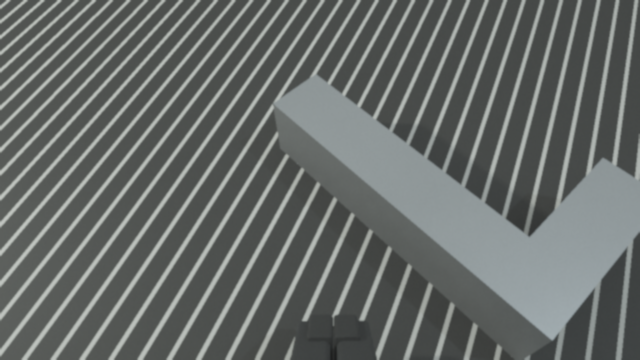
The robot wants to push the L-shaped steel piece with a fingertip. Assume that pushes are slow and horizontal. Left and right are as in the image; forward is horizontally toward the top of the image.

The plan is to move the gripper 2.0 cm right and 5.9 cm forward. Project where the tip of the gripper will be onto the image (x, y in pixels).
(387, 180)

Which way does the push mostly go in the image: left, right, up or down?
up

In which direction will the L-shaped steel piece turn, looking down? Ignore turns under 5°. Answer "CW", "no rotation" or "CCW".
CW
